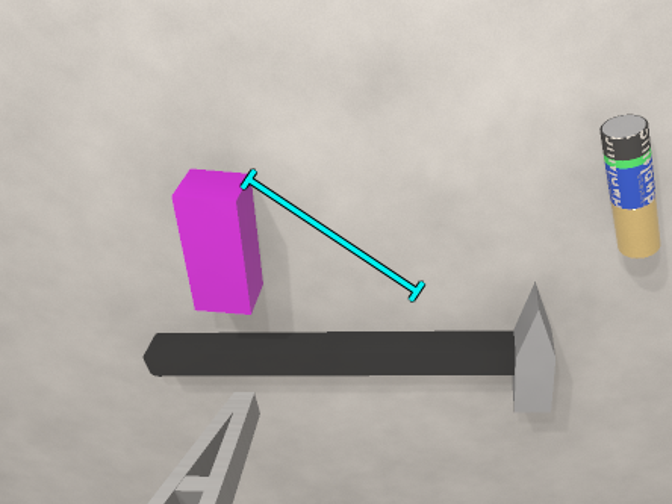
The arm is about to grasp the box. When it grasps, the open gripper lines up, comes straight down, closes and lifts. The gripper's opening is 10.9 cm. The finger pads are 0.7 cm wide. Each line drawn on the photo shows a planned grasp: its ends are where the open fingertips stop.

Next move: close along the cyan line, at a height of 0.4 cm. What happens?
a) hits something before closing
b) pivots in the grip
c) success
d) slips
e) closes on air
a
